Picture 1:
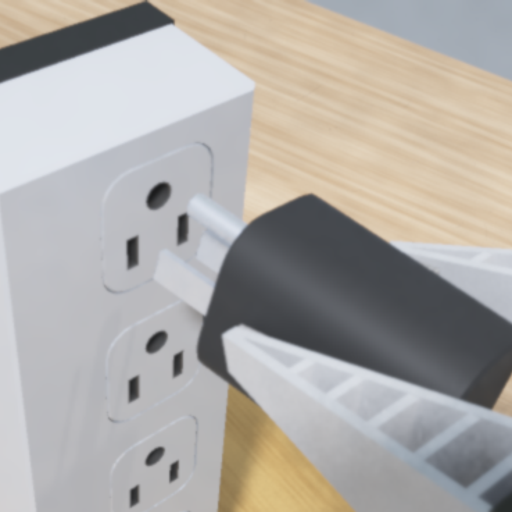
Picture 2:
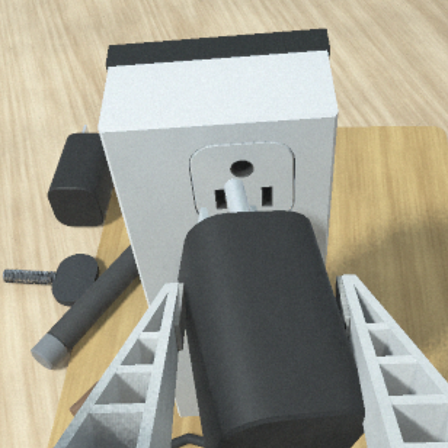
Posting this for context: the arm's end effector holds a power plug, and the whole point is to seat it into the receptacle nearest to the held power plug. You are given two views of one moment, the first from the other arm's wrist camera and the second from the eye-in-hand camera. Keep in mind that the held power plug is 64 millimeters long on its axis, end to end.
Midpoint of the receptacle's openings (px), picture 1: [158, 220]
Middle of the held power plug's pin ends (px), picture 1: [186, 230]
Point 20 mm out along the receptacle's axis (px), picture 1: [224, 275]
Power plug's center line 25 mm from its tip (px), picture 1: [290, 302]
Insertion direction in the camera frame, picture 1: [-0.69, -0.59, 0.42]
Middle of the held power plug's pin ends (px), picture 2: [229, 200]
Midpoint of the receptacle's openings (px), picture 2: [243, 184]
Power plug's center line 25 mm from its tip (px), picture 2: [249, 283]
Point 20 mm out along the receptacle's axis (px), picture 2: [245, 241]
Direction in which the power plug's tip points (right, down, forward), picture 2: [-0.15, -0.81, 0.57]
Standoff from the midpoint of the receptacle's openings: 1.23 cm
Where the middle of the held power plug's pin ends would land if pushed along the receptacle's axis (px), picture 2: [228, 165]
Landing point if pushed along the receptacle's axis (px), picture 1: [145, 196]

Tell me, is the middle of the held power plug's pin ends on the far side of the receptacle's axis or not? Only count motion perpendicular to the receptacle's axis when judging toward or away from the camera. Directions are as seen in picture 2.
No

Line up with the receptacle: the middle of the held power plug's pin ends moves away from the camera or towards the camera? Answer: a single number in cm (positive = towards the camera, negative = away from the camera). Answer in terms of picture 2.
-0.71

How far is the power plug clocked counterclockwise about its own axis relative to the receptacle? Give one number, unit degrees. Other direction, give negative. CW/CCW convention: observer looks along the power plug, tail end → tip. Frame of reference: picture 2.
-13

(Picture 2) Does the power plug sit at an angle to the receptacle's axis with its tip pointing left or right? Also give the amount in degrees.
10 degrees left

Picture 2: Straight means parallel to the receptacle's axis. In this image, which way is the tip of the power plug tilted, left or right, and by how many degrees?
Left, 10 degrees

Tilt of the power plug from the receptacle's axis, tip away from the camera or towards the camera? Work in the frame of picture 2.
Towards

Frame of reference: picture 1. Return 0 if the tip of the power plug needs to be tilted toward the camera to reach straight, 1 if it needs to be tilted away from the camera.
1
